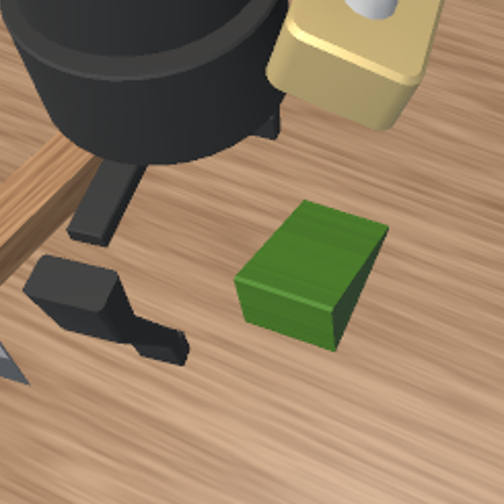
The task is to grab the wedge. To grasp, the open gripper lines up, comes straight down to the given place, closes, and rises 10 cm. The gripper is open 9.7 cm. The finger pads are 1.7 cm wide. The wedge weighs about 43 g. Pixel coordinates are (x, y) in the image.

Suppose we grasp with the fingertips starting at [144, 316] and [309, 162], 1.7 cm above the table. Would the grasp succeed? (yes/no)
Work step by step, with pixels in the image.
Way in: clear.
Between the pads: nothing. They close 0.5 cm to the side of it.
Answer: no
